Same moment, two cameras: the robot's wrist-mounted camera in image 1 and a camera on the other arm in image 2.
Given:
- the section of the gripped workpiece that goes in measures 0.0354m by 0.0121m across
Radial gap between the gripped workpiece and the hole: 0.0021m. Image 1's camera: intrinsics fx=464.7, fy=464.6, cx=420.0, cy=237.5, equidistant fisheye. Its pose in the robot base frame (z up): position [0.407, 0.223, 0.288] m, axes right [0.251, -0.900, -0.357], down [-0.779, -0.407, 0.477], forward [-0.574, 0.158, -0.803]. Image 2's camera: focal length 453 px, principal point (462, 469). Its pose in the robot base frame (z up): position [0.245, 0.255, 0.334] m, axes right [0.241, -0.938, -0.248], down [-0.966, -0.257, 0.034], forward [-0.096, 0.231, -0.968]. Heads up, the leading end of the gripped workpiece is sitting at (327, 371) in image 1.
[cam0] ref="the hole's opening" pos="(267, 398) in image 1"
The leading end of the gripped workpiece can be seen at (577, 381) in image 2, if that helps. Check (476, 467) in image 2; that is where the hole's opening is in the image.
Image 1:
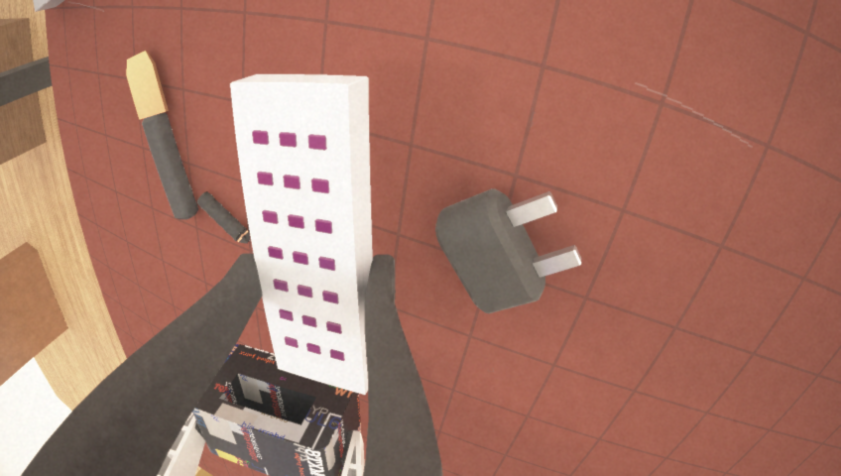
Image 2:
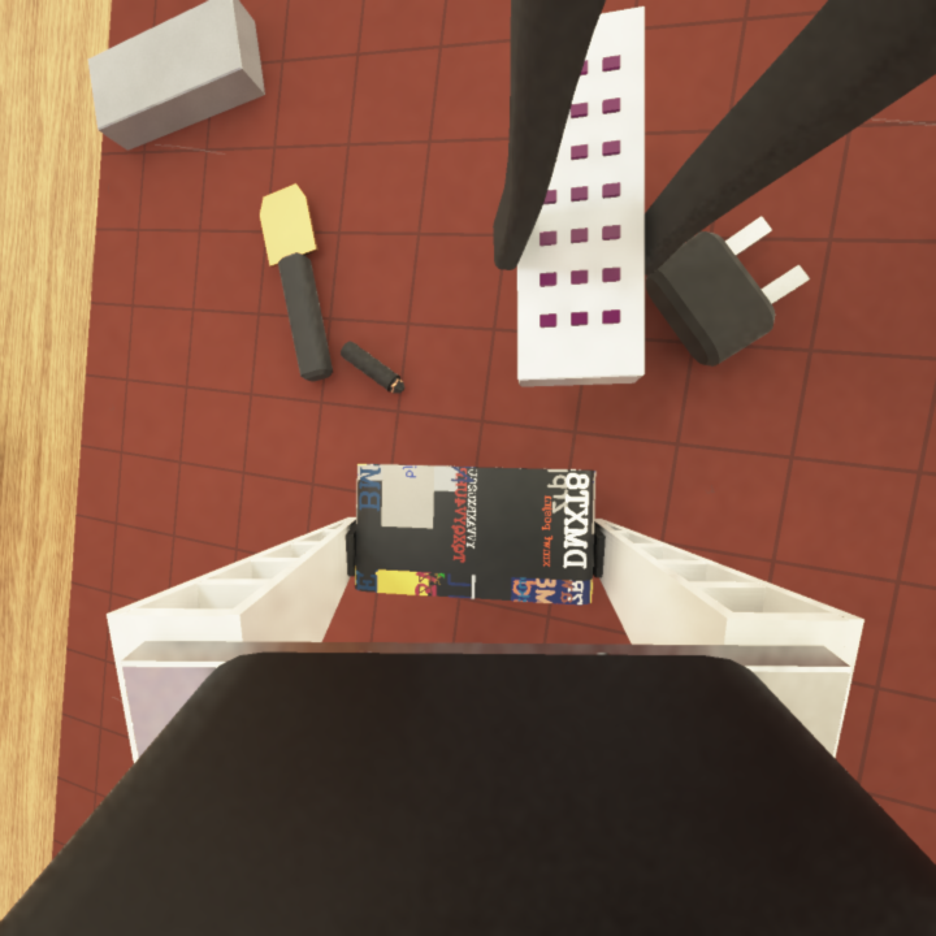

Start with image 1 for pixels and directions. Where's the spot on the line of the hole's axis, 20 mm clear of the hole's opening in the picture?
(259, 365)
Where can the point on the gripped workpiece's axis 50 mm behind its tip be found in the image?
(311, 256)
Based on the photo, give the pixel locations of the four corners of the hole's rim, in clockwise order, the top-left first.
(237, 373), (316, 397), (301, 425), (219, 398)
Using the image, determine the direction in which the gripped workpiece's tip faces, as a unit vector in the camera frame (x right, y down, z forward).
[-0.02, 0.87, 0.49]
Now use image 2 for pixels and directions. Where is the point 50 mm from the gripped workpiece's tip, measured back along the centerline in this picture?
(577, 216)
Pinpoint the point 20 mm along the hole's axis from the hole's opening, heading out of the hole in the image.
(478, 402)
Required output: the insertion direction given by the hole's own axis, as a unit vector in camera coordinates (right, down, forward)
[-0.03, 1.00, 0.01]
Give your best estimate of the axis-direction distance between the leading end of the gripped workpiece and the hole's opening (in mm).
26.7 mm
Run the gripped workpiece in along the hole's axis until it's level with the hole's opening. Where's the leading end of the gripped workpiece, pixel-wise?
(575, 469)
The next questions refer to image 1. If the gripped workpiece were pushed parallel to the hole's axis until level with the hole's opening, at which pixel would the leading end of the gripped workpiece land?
(332, 415)
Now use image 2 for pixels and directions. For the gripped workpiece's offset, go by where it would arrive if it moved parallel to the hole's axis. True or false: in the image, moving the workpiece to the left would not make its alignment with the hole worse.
True
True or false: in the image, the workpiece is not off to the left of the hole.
True
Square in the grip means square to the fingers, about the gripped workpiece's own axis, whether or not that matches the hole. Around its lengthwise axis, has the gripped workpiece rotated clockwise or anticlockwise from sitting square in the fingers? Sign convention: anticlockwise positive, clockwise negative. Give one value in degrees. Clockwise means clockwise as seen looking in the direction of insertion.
-17
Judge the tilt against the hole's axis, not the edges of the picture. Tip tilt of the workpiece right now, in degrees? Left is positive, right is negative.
-2°
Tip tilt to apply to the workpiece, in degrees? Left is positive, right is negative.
+2°
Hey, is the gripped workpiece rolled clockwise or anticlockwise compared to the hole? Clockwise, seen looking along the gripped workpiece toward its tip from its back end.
clockwise
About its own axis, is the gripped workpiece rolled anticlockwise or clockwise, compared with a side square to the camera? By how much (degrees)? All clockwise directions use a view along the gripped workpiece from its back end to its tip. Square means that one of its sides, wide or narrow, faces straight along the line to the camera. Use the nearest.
anticlockwise, 4 deg
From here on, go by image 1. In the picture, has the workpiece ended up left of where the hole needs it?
No
